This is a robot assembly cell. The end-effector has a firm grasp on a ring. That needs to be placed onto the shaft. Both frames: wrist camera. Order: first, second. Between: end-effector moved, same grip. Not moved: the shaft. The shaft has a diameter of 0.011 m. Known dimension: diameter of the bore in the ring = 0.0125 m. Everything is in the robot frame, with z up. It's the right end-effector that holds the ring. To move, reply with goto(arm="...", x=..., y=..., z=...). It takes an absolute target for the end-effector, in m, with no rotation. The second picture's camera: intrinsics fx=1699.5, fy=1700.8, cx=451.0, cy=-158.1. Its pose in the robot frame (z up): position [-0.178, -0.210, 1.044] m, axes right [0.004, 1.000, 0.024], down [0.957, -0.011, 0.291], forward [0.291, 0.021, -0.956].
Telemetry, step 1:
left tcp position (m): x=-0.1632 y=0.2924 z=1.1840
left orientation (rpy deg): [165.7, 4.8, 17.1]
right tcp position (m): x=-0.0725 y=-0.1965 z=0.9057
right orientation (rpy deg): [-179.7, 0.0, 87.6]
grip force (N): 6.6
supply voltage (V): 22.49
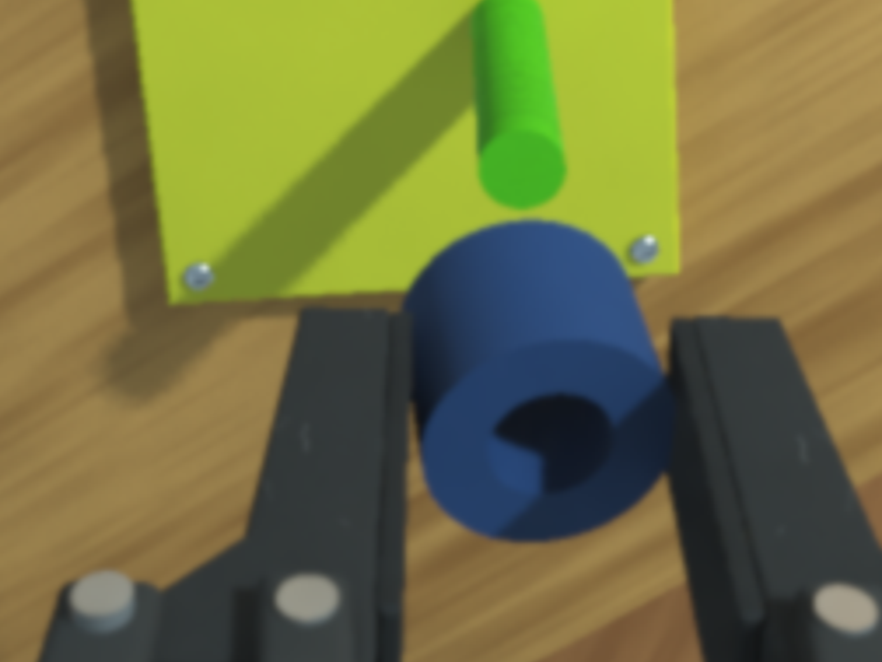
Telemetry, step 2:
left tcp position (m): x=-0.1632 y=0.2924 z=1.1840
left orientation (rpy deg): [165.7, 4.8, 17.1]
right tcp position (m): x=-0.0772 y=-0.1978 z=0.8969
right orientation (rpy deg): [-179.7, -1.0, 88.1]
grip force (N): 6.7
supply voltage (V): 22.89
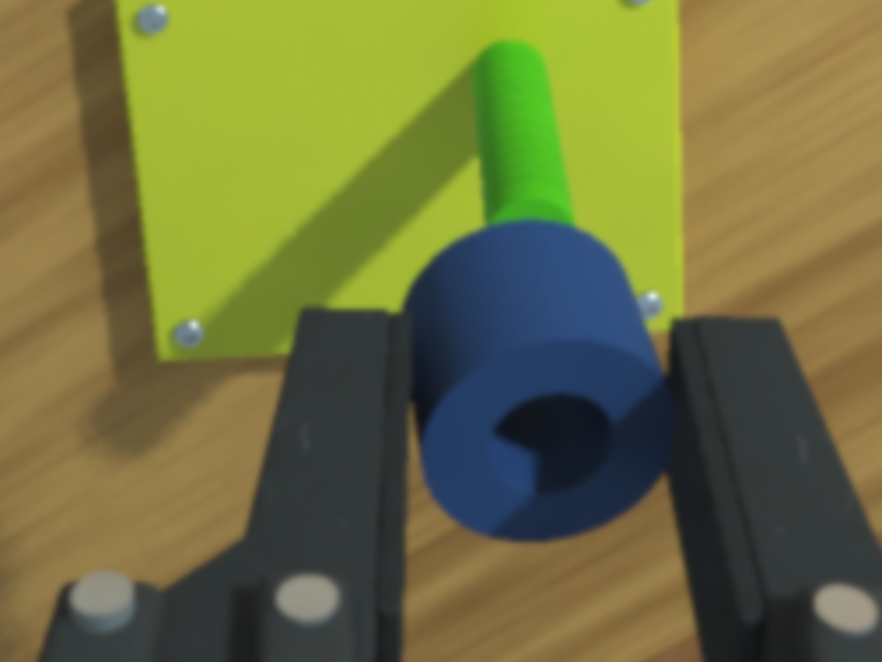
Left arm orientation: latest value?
[165.7, 4.8, 17.1]

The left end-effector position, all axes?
x=-0.1632 y=0.2924 z=1.1840
